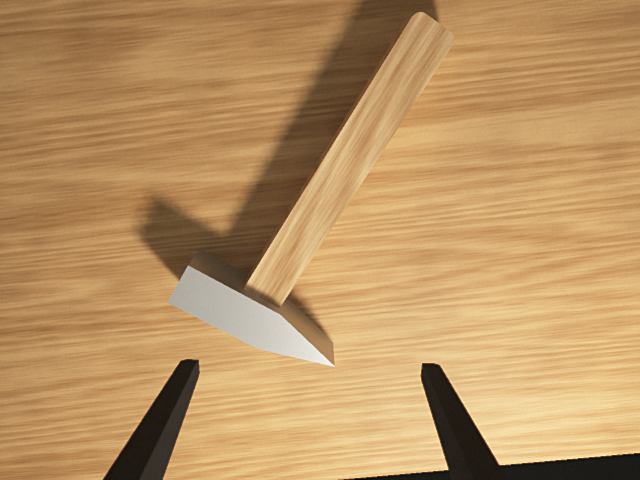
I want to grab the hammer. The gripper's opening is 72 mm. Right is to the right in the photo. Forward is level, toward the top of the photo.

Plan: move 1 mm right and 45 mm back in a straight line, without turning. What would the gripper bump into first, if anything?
Nothing
